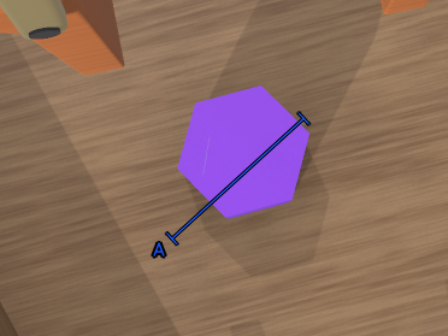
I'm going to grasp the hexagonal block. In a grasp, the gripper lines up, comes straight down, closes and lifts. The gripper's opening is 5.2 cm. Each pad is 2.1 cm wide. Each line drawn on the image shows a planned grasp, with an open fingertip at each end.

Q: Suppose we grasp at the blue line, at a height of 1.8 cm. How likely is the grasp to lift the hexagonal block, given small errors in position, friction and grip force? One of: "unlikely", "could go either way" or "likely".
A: likely
